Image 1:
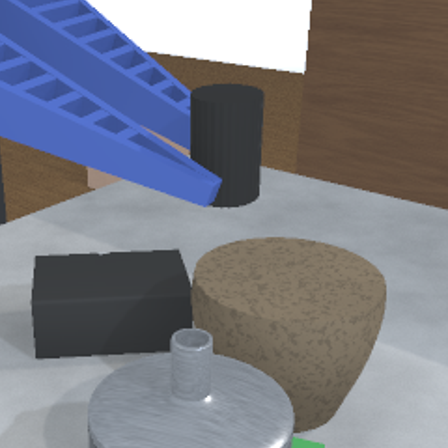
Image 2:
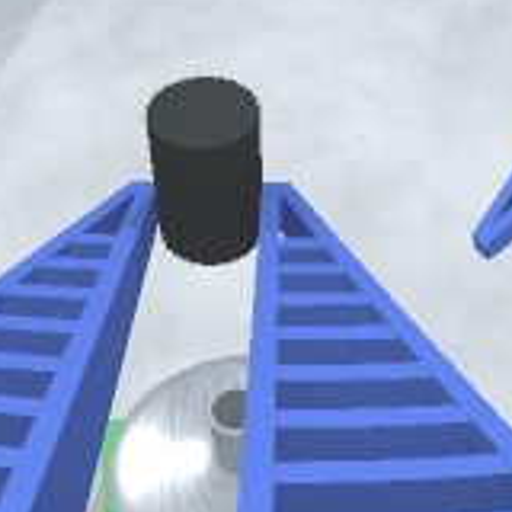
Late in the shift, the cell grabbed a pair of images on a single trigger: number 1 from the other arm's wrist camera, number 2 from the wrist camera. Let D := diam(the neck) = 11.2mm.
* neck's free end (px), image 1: (192, 338)
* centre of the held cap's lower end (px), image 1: (224, 193)
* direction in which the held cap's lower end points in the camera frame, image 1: [0.03, 0.87, 0.49]
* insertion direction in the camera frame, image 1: [0.00, 0.89, 0.45]
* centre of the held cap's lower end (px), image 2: (211, 227)
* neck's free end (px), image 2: (236, 409)
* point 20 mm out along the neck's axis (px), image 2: (225, 347)
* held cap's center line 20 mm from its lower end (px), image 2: (204, 131)
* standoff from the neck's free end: 0.0420 m
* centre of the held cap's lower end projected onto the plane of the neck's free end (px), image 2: (236, 376)
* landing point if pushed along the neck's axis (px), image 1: (217, 345)
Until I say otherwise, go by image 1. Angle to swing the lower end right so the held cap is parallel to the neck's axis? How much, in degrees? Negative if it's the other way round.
-1
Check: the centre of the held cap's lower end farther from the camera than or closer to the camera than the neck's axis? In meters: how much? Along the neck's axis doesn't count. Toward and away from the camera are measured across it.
closer, 0.0031 m
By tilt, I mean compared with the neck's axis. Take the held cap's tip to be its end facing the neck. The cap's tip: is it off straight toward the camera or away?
Away, by 3°.
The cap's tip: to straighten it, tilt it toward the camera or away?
Toward, by 3°.
